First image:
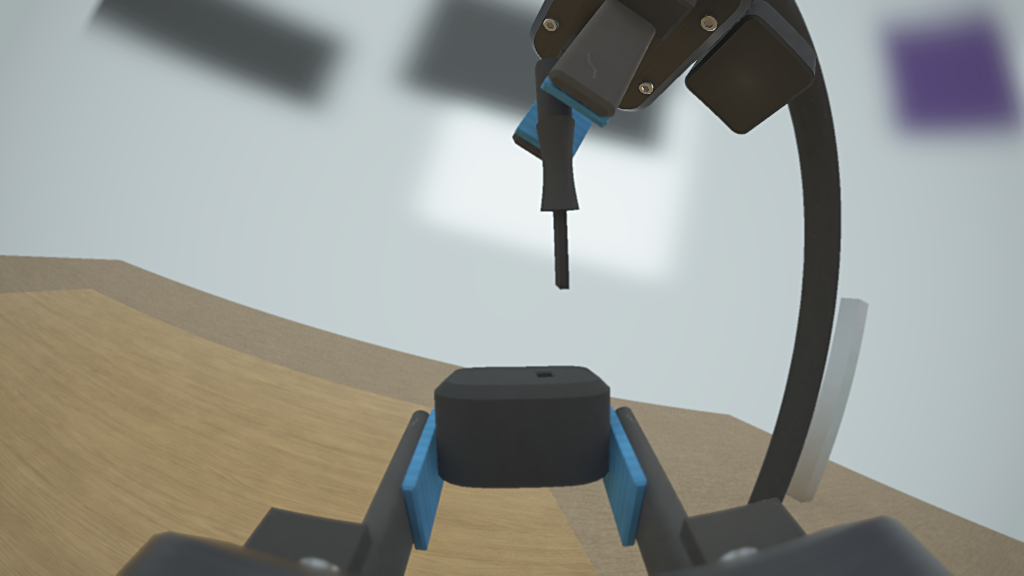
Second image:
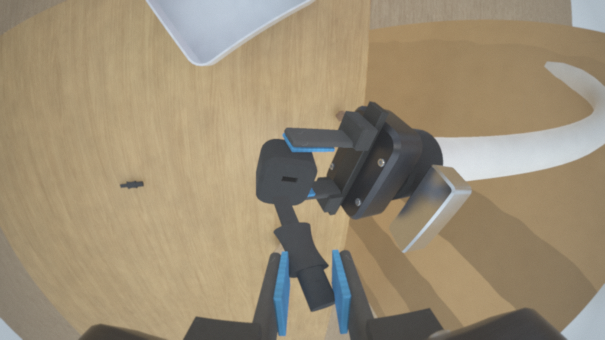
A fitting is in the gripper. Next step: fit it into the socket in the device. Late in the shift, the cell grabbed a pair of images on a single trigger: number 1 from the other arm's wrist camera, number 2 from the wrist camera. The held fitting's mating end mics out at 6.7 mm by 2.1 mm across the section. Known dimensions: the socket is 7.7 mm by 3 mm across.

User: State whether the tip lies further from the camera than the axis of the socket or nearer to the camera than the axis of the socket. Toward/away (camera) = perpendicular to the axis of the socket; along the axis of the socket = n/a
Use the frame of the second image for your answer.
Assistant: nearer

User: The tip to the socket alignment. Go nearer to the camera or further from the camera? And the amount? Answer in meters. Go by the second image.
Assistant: further, 0.0067 m

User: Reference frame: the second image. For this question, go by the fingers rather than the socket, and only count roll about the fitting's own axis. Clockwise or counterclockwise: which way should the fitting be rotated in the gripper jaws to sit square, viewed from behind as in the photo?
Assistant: Counterclockwise

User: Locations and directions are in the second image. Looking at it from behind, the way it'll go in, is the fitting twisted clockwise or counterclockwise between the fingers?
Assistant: clockwise

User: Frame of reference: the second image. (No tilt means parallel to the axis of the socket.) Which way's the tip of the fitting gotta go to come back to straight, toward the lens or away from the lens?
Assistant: Away
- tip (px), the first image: (562, 287)
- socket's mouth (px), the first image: (545, 374)
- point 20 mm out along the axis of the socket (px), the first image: (543, 273)
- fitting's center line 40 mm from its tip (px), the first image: (553, 104)
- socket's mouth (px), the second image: (289, 179)
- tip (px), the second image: (280, 197)
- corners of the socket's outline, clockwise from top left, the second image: (282, 176), (297, 178), (296, 182), (281, 181)
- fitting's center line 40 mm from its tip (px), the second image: (314, 282)
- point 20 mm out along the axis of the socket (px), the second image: (294, 210)
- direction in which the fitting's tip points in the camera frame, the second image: [-0.34, -0.66, 0.67]
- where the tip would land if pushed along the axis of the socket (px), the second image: (277, 171)
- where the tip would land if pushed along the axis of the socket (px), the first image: (563, 368)

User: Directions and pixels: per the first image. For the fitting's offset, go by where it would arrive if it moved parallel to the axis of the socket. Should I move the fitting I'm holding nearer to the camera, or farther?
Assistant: I should move it nearer.

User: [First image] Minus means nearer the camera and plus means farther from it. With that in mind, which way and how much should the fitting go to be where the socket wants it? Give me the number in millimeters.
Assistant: -7.7 mm
